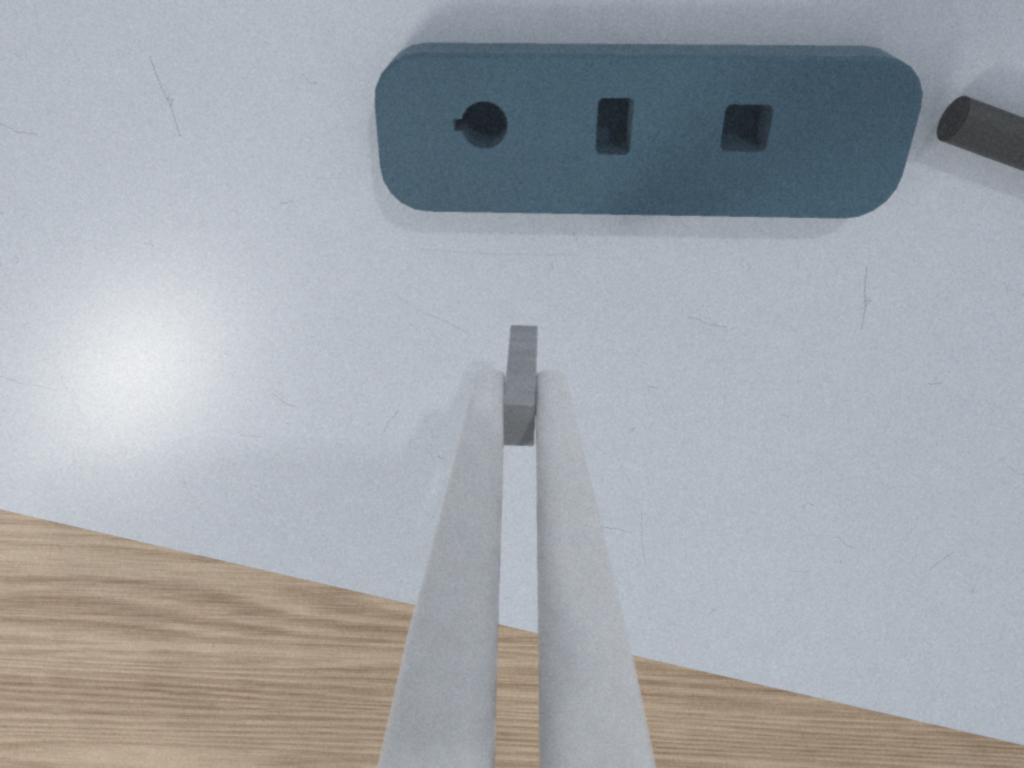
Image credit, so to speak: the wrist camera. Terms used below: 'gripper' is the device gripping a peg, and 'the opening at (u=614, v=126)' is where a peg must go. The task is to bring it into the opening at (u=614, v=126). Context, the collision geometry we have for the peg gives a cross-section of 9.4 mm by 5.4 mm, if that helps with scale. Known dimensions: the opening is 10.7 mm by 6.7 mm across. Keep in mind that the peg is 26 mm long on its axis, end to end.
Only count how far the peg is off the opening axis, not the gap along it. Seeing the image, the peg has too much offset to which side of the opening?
The left
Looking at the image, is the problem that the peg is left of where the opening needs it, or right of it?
It's left of it.
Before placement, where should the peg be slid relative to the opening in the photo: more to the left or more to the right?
It should be slid more to the right.
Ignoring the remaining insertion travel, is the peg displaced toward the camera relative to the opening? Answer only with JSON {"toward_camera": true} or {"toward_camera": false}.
{"toward_camera": false}
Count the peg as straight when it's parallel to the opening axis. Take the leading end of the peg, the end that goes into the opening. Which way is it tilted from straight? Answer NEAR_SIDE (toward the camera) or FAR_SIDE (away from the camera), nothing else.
NEAR_SIDE
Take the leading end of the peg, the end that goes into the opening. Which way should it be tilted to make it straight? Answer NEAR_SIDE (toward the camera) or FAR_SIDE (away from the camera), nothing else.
FAR_SIDE
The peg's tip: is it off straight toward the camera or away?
Toward, by 2°.
